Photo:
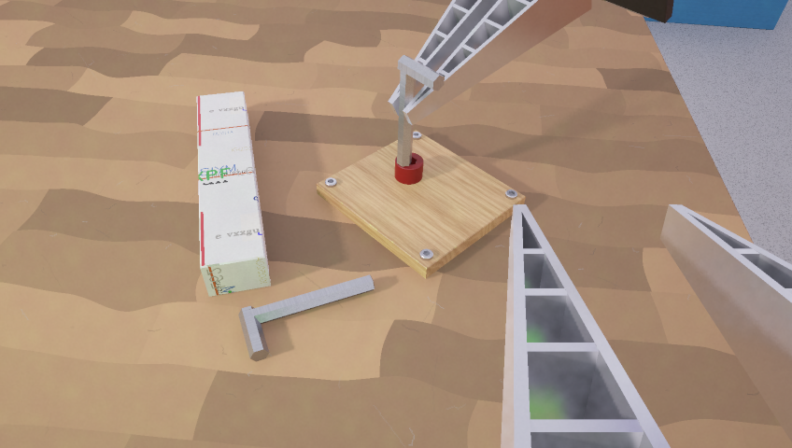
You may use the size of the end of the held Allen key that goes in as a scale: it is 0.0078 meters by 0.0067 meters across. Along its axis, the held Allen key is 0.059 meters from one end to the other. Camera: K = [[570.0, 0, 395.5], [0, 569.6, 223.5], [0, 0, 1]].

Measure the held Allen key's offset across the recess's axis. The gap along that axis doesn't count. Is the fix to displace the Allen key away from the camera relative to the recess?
Yes

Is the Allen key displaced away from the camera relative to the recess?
No

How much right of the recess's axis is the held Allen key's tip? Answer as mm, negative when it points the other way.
-2.7

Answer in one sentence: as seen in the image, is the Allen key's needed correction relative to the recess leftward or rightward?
Its needed correction is rightward.
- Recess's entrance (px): [409, 160]
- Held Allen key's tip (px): [404, 163]
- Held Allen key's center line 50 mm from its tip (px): [408, 76]
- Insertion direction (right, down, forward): [-0.03, 0.72, 0.69]
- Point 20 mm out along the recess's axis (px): [411, 128]
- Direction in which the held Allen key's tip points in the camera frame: [-0.03, 0.72, 0.69]

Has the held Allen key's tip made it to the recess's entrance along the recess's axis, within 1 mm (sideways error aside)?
Yes
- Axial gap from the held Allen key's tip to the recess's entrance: 0.1 mm
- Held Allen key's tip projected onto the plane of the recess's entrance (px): [404, 163]
